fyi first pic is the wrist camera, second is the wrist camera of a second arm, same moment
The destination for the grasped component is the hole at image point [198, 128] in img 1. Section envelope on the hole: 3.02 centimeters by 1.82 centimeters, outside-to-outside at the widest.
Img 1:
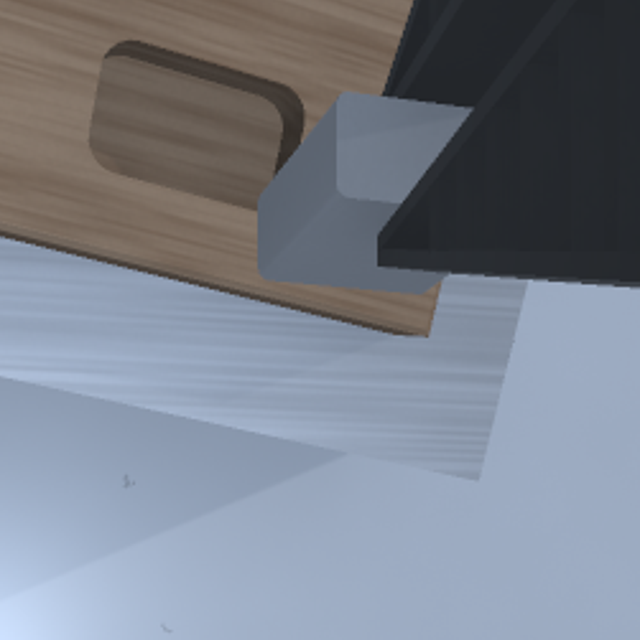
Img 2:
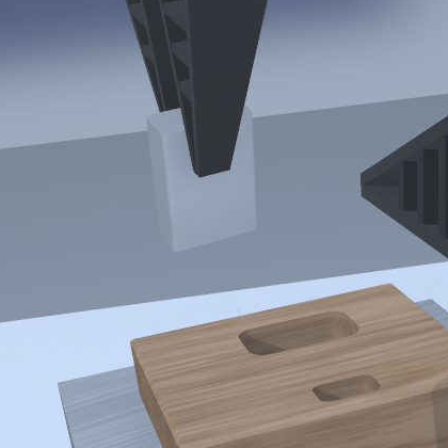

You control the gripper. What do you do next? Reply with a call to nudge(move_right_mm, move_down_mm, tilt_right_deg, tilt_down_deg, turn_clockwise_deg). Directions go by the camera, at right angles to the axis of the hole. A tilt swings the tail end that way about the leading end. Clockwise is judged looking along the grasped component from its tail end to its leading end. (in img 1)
nudge(-13.9, -16.8, -3, 15, 9)
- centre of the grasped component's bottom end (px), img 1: (344, 243)
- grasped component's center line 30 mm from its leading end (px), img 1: (429, 163)
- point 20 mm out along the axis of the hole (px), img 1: (226, 111)
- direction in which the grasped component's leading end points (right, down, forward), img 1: [-0.30, 0.00, 0.95]
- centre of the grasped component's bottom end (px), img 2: (208, 229)
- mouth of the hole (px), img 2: (298, 332)
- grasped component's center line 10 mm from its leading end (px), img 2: (205, 196)
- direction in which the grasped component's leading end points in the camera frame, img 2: [0.00, 0.78, 0.62]
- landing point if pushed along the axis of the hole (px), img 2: (223, 328)
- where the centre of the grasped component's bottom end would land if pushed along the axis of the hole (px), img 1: (292, 251)
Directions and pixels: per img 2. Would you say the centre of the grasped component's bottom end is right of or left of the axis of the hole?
left
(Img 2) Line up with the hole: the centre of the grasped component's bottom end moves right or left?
right
